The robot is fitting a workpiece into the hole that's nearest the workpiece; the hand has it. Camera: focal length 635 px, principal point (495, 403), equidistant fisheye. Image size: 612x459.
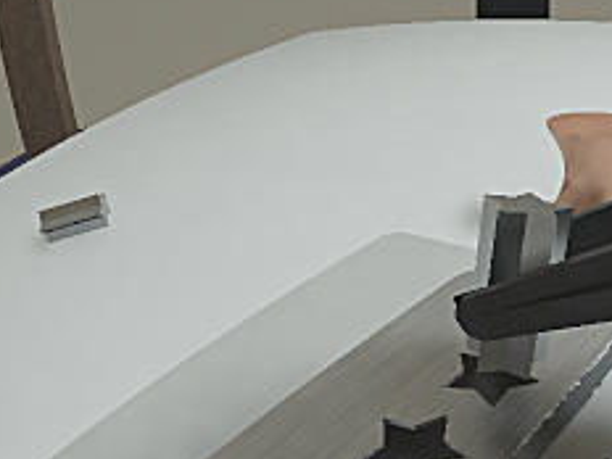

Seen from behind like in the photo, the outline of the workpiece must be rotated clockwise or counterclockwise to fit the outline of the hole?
clockwise

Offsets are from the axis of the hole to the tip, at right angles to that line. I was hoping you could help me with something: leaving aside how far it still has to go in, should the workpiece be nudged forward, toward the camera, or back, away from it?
back

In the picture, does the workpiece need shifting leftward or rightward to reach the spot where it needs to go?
It needs shifting leftward.

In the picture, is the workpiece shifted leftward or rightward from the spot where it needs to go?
It's shifted rightward.

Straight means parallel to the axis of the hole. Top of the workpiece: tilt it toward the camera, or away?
Toward

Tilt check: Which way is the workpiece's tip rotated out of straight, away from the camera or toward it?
The tip is rotated 4° toward the camera.

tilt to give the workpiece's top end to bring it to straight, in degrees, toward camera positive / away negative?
+4°

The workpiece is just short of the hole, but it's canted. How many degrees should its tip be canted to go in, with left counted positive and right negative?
-8°

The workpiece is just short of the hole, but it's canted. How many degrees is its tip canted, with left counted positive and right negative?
+8°
